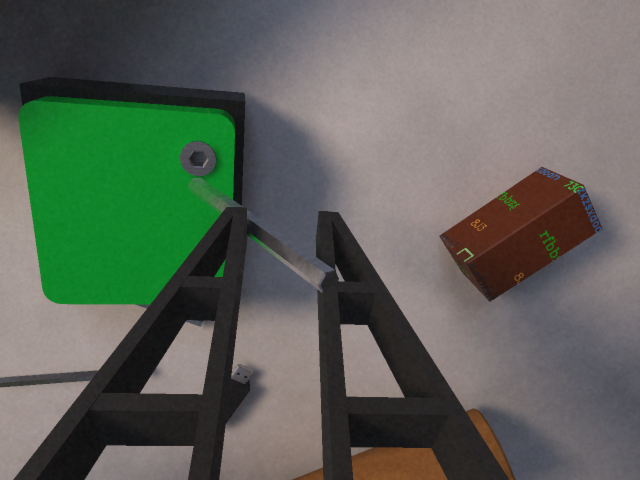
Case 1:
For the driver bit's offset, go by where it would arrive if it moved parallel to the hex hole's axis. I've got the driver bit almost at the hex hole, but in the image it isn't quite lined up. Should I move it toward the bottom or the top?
top
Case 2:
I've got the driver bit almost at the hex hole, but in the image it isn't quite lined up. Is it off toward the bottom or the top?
bottom
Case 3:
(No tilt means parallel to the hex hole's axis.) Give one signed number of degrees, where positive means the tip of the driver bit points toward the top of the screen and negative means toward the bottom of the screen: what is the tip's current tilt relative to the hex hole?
3
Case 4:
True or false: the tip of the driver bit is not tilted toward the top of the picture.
False
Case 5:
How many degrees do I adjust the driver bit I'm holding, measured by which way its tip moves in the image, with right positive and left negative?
27°
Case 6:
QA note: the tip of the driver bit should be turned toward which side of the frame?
Right
